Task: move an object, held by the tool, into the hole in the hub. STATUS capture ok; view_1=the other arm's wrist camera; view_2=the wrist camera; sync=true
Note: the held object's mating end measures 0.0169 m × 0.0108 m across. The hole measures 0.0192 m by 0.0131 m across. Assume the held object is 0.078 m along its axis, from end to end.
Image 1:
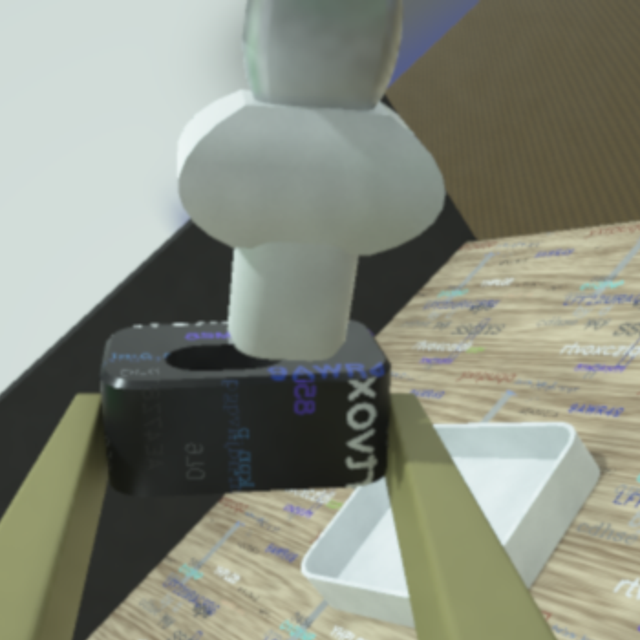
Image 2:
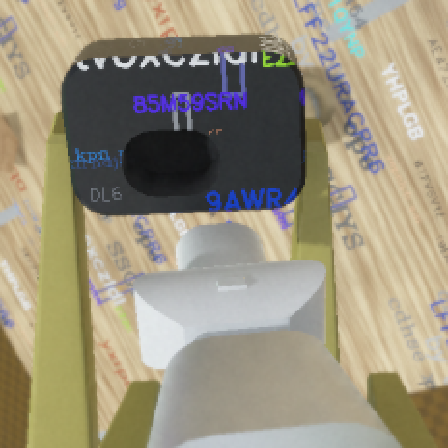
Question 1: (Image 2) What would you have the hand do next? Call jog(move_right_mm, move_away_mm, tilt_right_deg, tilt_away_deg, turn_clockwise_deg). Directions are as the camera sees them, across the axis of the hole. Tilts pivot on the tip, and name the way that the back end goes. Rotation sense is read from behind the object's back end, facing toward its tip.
jog(-10.0, -13.5, -6, -8, 0)
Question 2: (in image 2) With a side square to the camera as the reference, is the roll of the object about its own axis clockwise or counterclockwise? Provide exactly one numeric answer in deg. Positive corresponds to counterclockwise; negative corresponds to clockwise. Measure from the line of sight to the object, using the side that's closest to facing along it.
-7
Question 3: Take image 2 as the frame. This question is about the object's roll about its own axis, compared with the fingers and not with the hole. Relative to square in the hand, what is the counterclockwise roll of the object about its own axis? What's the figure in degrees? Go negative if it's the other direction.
-1
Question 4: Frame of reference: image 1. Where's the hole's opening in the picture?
x=224, y=356
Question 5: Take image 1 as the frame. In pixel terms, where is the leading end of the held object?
x=285, y=344
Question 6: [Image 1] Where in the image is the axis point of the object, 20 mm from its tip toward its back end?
x=301, y=209
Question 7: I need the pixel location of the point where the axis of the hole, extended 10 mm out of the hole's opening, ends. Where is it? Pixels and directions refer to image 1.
x=223, y=295
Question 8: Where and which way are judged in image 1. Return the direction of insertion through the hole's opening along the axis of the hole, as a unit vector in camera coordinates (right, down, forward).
[0.02, 0.92, 0.40]
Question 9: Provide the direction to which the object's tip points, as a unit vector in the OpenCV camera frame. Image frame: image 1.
[-0.08, 0.85, 0.52]
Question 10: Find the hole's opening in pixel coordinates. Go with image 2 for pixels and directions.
x=171, y=163
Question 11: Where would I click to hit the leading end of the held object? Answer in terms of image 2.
x=218, y=245
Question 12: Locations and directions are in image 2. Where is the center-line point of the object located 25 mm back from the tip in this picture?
x=232, y=314
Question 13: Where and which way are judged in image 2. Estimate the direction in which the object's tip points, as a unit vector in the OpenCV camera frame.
[-0.15, -0.61, 0.78]
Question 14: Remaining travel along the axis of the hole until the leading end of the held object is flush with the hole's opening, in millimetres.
6 mm
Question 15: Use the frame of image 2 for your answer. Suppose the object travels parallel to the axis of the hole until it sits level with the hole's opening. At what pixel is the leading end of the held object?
x=218, y=233
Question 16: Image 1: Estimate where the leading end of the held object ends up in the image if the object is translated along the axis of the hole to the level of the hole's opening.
x=285, y=386
